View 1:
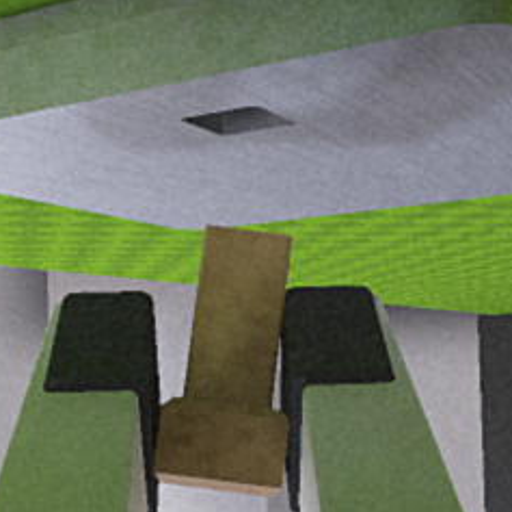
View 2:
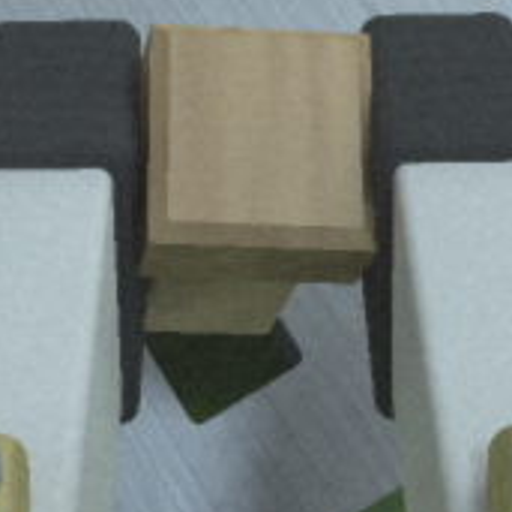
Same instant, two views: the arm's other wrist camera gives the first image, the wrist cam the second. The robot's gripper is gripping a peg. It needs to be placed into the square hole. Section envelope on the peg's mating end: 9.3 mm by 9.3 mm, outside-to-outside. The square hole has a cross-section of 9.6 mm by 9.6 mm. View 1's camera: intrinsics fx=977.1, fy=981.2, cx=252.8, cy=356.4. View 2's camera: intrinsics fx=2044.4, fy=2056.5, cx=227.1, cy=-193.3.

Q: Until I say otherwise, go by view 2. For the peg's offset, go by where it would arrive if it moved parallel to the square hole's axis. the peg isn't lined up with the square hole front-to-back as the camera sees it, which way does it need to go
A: forward, toward the camera

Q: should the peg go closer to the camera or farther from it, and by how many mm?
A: closer to the camera, 0.9 mm

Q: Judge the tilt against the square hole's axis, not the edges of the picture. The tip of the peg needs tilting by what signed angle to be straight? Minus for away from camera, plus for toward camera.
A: +6°

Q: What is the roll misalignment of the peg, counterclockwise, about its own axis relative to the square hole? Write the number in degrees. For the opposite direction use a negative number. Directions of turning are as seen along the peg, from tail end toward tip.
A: -31

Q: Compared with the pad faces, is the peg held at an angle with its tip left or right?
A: left

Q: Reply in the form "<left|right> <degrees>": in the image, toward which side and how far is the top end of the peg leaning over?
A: right 9

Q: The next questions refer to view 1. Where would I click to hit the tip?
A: (247, 239)

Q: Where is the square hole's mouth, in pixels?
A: (238, 121)

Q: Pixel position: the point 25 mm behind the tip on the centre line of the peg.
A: (218, 468)

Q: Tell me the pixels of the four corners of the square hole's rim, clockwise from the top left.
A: (177, 119), (256, 104), (297, 123), (223, 136)

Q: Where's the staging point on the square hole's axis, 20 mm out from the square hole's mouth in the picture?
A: (244, 305)

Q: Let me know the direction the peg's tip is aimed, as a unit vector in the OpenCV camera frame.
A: [0.12, -0.99, 0.11]

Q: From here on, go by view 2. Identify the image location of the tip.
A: (203, 264)

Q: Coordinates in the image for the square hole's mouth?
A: (217, 339)

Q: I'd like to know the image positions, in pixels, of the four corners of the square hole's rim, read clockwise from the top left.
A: (128, 318), (238, 253), (307, 360), (194, 429)

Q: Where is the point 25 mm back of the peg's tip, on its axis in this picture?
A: (259, 141)

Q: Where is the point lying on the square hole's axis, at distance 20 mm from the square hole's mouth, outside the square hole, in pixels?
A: (209, 235)

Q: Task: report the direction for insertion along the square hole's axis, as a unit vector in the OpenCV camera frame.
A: [0.02, 0.55, 0.83]

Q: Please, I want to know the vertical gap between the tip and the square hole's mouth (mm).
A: 12.8 mm

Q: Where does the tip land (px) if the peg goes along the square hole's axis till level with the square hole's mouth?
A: (209, 328)

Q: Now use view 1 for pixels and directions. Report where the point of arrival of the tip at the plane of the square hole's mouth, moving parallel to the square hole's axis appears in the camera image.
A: (243, 123)

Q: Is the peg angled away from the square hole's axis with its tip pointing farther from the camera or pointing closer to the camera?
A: farther

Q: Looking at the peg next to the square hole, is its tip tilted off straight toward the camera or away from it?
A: Its tip is tilted off away from the camera.
